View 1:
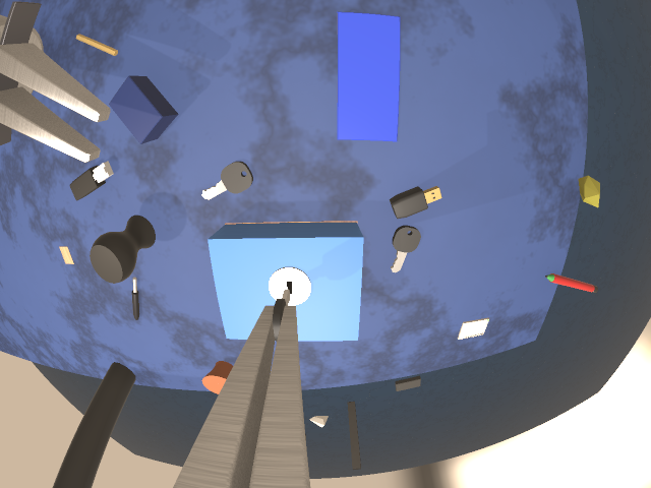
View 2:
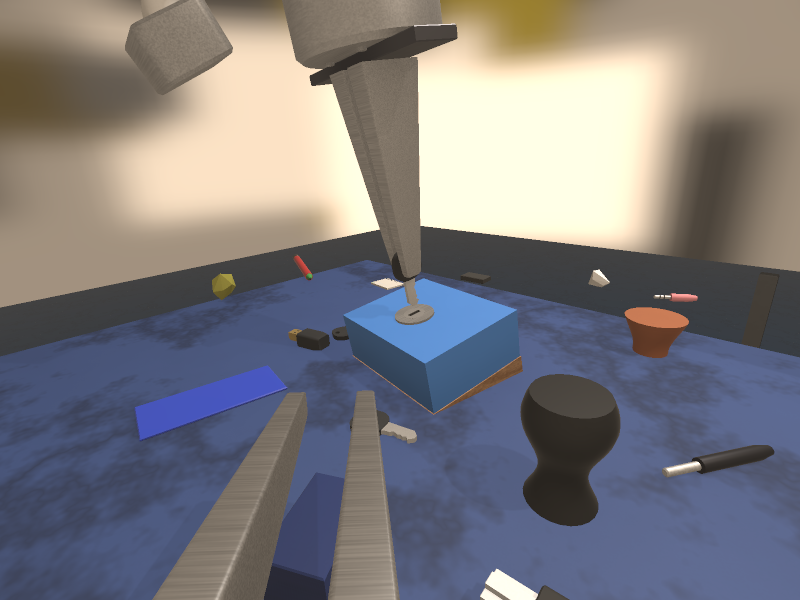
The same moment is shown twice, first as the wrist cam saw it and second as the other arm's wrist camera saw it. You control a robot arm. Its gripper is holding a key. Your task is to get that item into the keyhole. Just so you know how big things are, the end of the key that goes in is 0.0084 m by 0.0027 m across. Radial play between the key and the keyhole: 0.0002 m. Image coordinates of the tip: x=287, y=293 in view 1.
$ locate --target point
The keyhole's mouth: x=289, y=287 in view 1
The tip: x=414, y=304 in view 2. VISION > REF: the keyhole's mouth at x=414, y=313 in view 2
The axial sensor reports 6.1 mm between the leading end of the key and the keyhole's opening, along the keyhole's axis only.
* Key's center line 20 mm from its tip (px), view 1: x=282, y=310
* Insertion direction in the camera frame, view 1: [-0.01, -0.33, 0.94]
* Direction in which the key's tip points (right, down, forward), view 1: [0.01, -0.30, 0.95]
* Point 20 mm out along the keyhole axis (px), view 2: x=409, y=286
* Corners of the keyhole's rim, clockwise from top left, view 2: x=407, y=315, x=417, y=309, x=420, y=311, x=410, y=316
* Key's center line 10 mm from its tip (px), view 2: x=411, y=291
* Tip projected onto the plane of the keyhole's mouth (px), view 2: x=415, y=312
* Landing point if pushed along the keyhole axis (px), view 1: x=288, y=288
